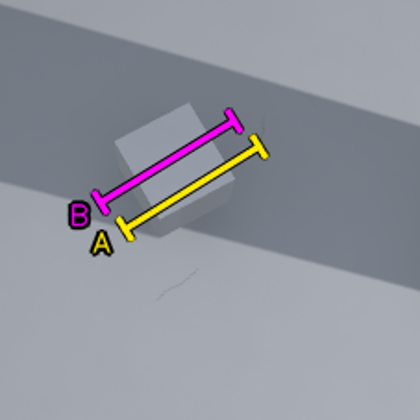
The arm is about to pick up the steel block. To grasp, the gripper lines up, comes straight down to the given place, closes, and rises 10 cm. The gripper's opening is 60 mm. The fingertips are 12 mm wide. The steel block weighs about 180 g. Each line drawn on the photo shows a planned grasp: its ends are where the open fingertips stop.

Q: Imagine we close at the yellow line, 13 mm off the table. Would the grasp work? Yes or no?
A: Yes
